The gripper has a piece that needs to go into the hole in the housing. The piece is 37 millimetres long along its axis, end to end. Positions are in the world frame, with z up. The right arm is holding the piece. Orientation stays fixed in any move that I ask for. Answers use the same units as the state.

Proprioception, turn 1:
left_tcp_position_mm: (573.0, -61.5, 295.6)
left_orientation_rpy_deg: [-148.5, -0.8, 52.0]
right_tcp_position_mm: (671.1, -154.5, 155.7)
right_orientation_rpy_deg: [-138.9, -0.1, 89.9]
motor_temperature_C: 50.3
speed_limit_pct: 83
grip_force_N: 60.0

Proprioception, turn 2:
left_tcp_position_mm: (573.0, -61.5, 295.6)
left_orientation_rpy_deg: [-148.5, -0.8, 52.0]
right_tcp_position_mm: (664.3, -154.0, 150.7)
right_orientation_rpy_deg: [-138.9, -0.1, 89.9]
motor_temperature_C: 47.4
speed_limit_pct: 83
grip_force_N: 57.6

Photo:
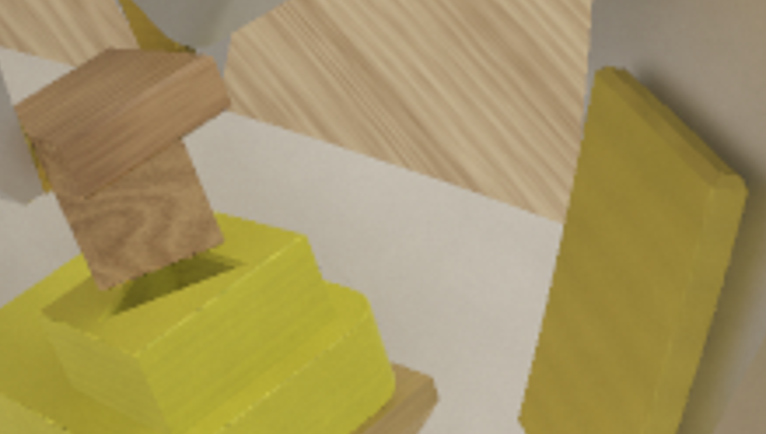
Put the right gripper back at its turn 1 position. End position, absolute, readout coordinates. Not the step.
(671.1, -154.5, 155.7)
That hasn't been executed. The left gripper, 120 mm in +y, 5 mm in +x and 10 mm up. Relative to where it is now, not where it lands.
(5.0, 120.0, 10.0)
